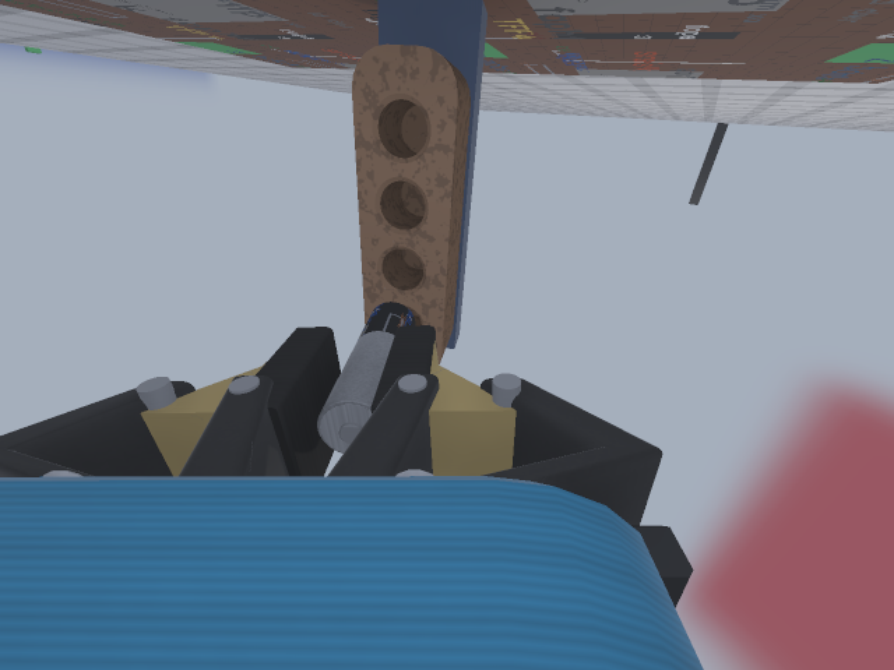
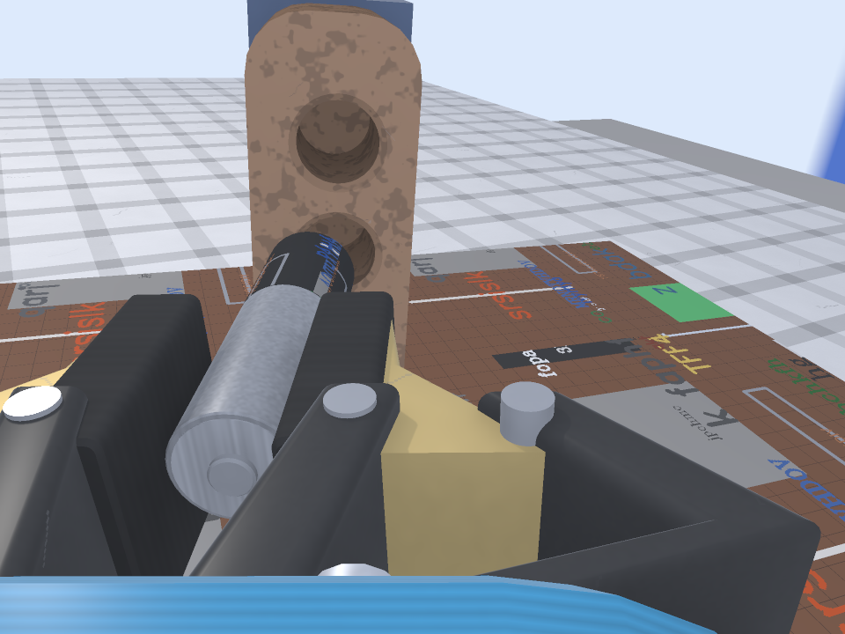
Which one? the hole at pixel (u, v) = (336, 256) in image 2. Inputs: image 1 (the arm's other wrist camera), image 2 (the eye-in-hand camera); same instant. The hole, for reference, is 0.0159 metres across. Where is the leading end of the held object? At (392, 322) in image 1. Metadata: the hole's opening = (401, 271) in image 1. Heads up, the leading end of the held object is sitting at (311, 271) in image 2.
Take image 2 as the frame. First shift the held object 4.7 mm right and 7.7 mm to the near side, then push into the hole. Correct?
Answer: Not yet. That move goes the wrong way. Tilt the held object's tail end 9° right, pivoting on its tip. Shift the held object 4.7 mm right and 7.7 mm to the far side. Then push it straight in.
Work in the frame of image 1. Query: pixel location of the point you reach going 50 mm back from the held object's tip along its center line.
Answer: (353, 431)
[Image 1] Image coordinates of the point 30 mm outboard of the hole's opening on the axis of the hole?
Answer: (371, 303)
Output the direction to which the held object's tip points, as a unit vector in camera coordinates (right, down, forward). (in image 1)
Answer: [0.02, -0.47, 0.88]
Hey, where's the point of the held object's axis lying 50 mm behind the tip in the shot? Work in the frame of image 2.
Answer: (234, 470)
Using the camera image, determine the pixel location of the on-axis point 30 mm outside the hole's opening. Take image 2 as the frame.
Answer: (342, 322)
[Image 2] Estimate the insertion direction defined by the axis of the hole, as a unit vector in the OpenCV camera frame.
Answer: [-0.14, -0.44, 0.89]
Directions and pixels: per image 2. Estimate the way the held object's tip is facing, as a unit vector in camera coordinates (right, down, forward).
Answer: [0.02, -0.47, 0.88]
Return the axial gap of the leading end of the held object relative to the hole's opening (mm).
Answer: 25.9 mm
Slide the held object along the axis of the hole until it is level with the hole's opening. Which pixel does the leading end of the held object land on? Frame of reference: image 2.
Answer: (311, 221)
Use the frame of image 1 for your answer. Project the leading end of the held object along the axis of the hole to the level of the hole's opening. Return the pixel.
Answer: (414, 291)
